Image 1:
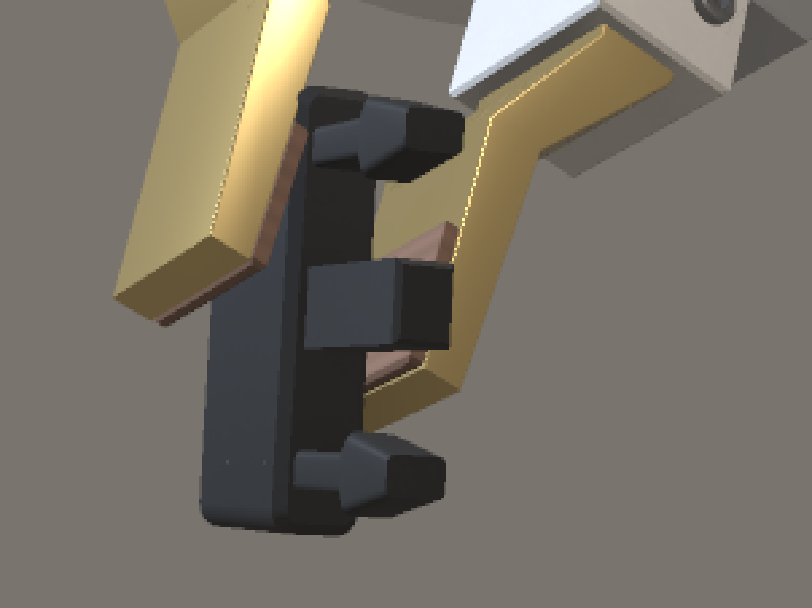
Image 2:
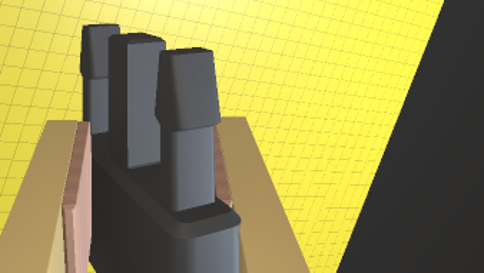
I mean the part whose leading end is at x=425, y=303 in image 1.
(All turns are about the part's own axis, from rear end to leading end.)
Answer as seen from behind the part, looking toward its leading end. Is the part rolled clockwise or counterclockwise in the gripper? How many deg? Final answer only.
Clockwise, 24°
